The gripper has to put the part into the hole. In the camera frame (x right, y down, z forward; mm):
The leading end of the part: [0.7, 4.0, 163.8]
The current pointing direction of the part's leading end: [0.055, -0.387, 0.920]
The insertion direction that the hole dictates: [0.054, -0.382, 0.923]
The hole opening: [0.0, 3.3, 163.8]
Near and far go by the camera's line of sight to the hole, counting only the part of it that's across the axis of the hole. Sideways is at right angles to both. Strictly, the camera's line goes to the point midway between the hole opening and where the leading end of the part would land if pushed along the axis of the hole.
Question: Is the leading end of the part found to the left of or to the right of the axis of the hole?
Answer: right

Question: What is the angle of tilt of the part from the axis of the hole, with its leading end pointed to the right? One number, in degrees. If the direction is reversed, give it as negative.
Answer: 0

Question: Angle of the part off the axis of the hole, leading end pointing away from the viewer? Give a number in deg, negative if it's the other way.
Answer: 0

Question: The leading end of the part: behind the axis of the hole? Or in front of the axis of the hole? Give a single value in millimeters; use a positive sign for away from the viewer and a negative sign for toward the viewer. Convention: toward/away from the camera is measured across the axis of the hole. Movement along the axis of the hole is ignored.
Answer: 1
